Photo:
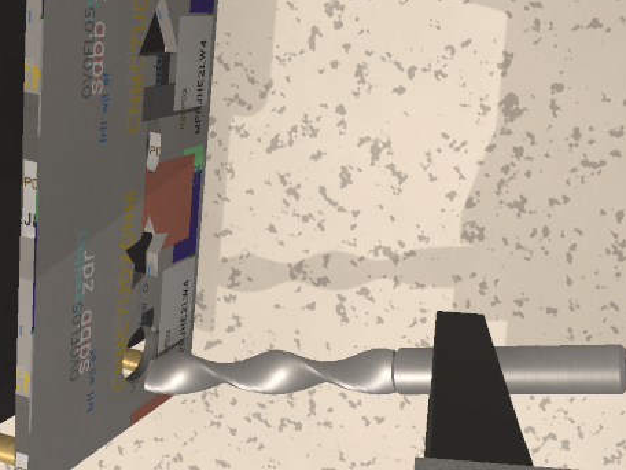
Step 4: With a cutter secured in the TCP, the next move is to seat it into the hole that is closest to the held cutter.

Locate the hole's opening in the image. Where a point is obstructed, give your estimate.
x=140, y=354
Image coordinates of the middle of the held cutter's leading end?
x=154, y=373
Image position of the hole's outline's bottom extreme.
x=131, y=381
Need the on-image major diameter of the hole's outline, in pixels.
57
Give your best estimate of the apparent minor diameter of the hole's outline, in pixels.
28
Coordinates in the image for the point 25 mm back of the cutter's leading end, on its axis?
x=258, y=372
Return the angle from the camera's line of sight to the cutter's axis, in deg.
57
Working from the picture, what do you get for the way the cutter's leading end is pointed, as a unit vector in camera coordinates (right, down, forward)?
[-0.96, 0.06, 0.28]
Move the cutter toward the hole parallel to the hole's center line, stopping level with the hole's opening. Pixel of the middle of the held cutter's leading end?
x=141, y=369
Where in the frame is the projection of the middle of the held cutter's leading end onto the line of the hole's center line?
x=153, y=357
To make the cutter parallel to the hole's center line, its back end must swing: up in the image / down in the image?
down
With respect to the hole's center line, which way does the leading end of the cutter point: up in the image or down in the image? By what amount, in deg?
13° down
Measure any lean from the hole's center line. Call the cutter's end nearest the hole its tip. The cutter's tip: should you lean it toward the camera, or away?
toward
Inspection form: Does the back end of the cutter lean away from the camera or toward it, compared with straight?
The back end leans 6° toward the camera.
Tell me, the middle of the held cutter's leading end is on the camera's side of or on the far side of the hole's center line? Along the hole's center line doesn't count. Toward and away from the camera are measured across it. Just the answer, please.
far side
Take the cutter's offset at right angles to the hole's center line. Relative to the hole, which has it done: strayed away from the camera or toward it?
away
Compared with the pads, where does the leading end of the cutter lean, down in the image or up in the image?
down
